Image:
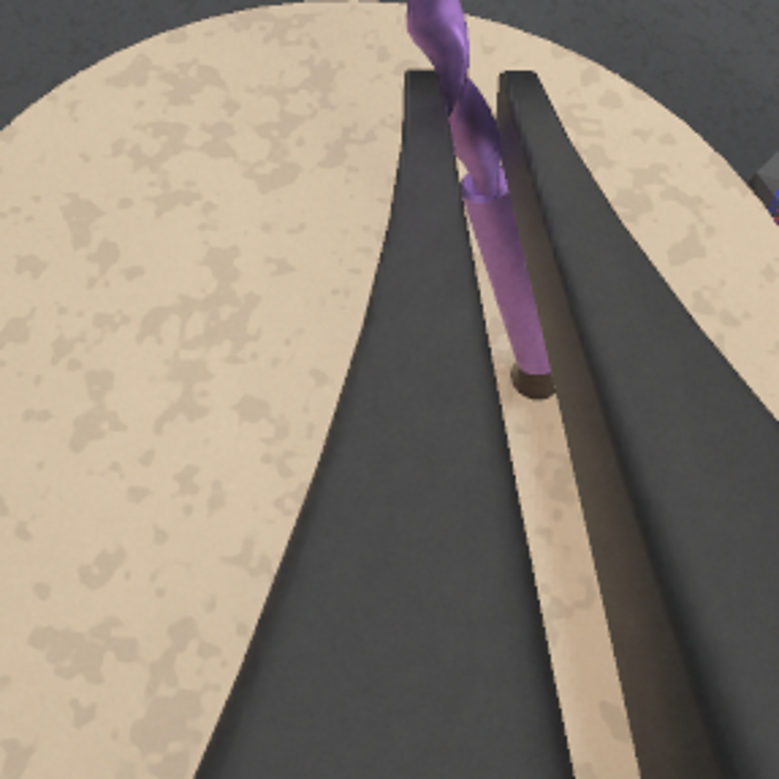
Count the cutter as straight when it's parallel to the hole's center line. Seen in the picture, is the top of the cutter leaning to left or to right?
left
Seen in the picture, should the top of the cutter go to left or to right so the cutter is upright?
right
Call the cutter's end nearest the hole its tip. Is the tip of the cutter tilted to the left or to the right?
The tip is tilted to the right.
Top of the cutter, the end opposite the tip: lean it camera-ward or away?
Camera-ward
